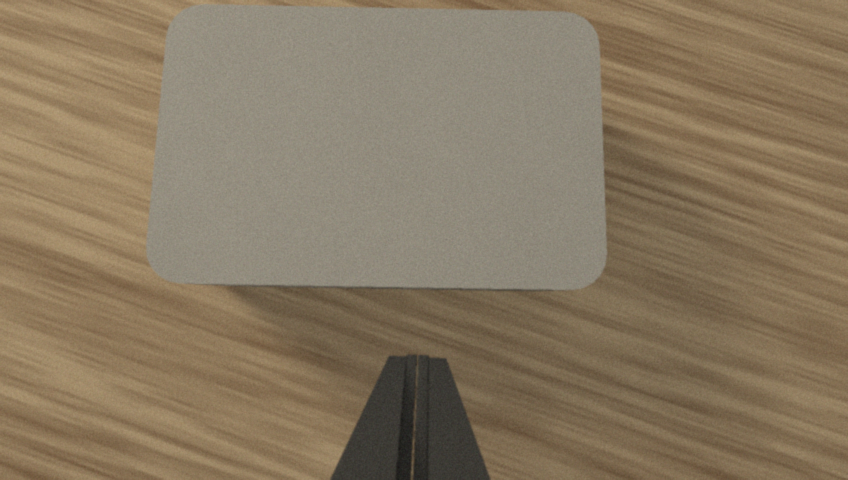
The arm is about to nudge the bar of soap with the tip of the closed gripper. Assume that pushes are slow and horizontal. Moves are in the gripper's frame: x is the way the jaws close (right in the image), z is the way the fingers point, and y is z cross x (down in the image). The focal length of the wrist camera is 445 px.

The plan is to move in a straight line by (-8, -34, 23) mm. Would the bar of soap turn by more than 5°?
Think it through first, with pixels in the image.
The push goes from (416, 373) to (387, 174).
In the image, it goes mostly up.
The center of mass is at (385, 161). Projected to the push's height, it's at (382, 150).
The push's line passes through the center of mass.
Pushing up, through the center of mass, slides it with almost no turn.
Answer: No.
